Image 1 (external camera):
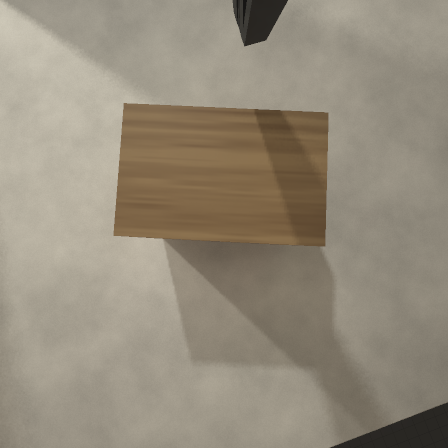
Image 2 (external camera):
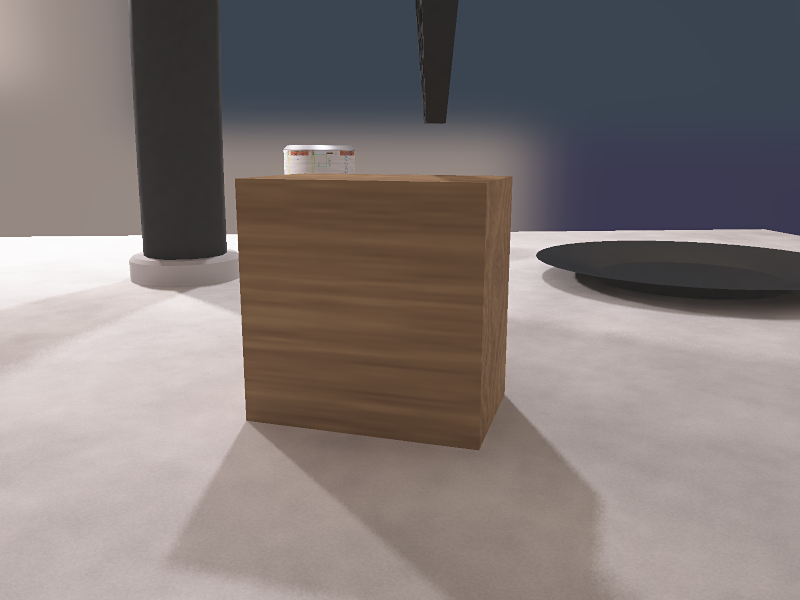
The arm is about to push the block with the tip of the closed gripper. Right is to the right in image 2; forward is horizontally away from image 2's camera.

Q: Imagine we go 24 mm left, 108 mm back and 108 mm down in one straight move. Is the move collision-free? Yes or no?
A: No
